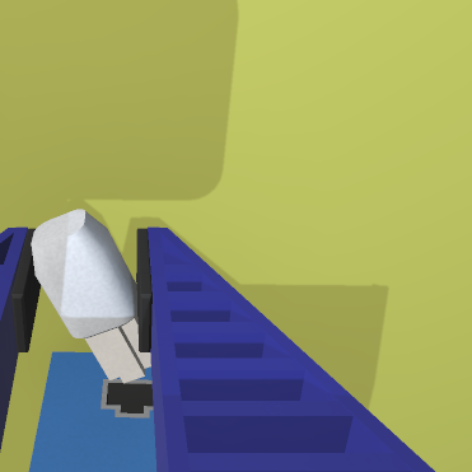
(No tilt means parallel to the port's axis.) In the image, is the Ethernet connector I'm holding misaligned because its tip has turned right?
Yes
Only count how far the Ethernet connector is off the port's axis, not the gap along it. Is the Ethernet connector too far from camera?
No
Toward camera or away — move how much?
2.4 mm away from the camera.
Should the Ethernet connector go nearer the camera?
No
